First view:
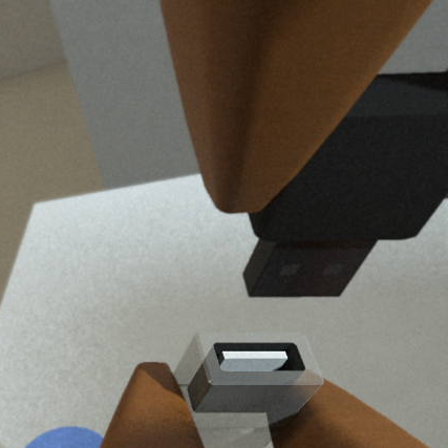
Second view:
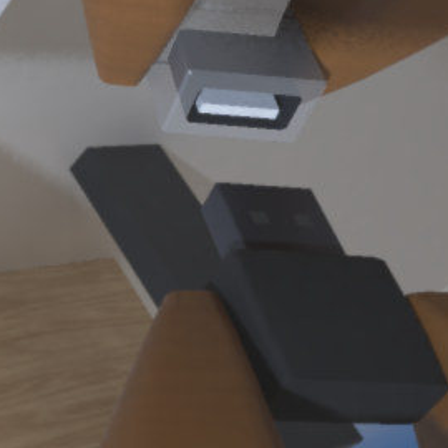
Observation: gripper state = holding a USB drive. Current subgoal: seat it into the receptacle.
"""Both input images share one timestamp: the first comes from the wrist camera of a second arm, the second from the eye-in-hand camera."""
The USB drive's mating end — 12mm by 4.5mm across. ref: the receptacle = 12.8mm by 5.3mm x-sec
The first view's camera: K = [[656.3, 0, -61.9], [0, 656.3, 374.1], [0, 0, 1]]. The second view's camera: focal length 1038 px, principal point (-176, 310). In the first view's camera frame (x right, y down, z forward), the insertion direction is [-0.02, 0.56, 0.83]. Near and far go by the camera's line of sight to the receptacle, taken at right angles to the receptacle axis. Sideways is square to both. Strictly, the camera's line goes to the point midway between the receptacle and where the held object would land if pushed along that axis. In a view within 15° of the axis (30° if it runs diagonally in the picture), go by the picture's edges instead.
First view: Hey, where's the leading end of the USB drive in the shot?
(289, 285)
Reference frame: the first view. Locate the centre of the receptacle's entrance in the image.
(258, 356)
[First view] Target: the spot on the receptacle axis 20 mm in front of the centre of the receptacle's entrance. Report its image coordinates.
(327, 262)
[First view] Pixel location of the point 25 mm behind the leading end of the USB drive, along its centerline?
(379, 129)
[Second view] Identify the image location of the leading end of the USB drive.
(255, 198)
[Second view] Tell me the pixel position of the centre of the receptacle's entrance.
(243, 109)
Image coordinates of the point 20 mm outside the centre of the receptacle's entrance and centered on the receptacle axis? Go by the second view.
(287, 227)
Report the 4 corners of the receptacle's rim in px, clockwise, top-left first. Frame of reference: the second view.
(200, 87), (304, 96), (285, 130), (184, 122)
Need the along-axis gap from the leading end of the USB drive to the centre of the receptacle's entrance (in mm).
11.9 mm
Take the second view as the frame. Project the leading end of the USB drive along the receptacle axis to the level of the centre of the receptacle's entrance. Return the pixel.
(231, 131)
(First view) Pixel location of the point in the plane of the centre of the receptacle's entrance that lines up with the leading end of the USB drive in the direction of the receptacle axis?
(253, 338)
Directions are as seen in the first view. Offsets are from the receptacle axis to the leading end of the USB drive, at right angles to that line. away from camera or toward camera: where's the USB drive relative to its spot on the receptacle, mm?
away from camera, 2.7 mm
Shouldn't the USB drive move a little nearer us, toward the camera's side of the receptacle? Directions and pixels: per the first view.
Yes
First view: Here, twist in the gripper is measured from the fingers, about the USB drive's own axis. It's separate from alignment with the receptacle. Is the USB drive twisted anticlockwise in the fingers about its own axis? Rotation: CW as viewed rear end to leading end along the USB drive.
no
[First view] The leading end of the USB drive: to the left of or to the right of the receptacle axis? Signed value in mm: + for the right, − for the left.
-2.1
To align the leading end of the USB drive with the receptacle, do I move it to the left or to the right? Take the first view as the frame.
right
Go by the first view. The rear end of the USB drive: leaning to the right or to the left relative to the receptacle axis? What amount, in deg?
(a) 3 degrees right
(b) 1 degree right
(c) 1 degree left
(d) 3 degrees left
d
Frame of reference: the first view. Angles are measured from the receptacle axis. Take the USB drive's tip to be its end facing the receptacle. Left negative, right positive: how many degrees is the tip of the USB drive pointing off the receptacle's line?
3°
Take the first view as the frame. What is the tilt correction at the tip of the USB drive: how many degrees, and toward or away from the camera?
4° toward the camera
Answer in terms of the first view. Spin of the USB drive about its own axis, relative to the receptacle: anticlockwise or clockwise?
clockwise
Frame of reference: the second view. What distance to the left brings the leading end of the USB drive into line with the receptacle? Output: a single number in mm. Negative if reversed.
-2.1
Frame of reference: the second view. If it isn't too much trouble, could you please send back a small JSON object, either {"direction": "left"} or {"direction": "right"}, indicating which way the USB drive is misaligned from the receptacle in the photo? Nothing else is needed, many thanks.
{"direction": "left"}
